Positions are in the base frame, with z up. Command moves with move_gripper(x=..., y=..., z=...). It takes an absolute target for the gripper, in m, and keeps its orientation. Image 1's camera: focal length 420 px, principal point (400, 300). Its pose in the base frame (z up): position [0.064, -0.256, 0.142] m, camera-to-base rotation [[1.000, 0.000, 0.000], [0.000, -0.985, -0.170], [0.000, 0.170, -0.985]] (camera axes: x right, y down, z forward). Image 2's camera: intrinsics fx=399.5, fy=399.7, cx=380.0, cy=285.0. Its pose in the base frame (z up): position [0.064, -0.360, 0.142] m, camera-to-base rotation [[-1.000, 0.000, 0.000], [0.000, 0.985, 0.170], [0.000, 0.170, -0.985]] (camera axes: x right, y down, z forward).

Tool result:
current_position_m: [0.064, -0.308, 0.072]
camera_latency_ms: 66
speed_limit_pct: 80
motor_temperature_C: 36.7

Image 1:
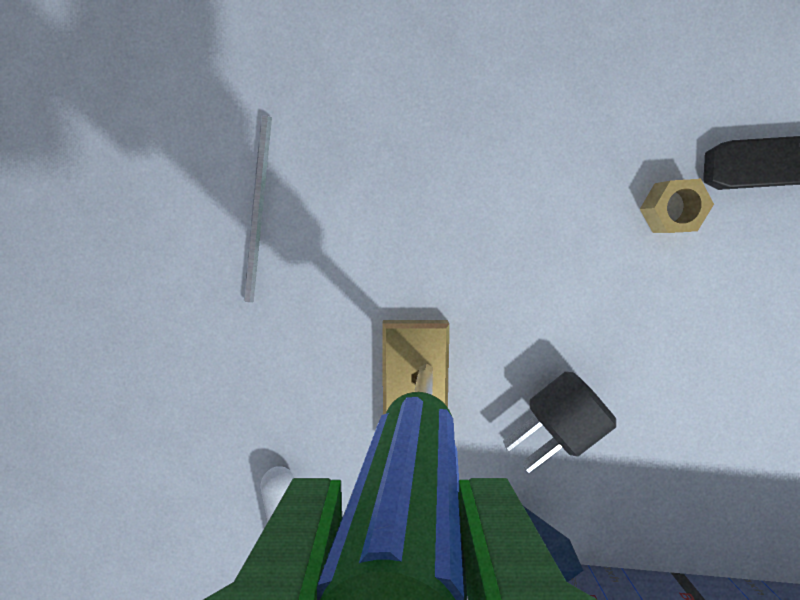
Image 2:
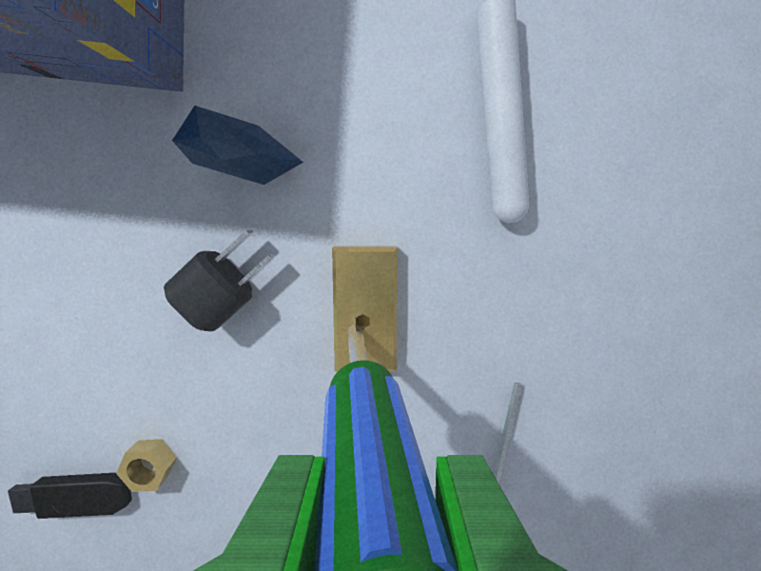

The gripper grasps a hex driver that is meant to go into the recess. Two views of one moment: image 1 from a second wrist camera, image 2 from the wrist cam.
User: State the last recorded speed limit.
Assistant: 80%
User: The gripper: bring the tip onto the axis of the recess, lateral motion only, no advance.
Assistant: move_gripper(x=0.061, y=-0.312, z=0.072)
